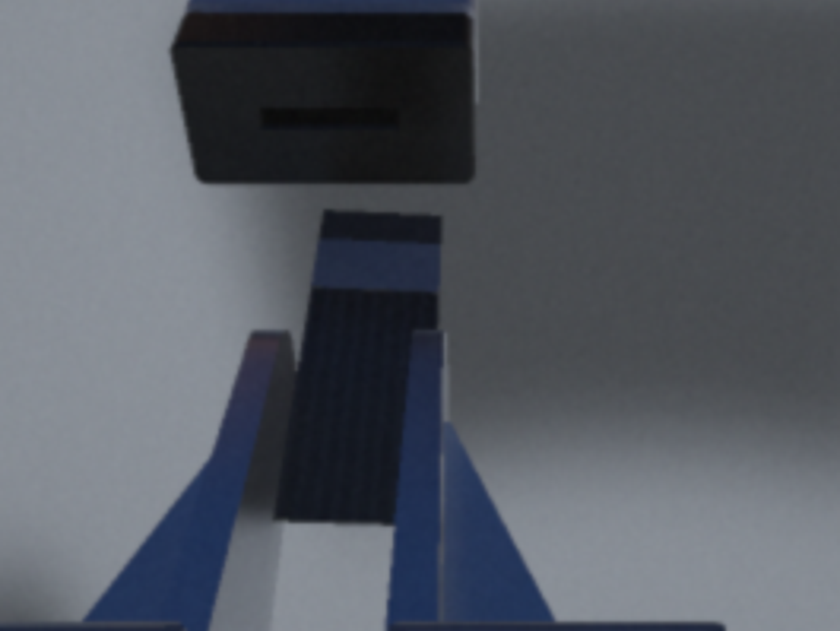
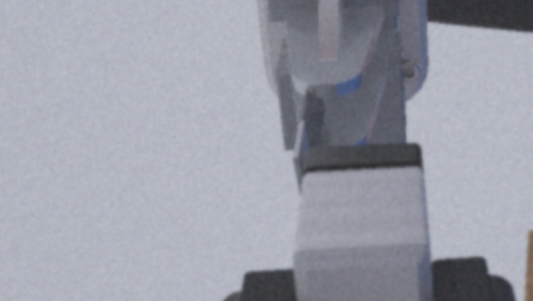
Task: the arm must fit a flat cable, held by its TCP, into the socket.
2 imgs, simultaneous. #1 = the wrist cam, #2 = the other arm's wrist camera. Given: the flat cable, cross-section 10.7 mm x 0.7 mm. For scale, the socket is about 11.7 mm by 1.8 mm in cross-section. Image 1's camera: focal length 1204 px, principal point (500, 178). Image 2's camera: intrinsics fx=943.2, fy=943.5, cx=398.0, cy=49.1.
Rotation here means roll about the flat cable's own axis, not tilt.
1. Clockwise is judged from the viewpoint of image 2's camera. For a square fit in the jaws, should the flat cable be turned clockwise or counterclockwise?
clockwise
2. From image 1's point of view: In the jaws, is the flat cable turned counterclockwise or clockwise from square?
clockwise
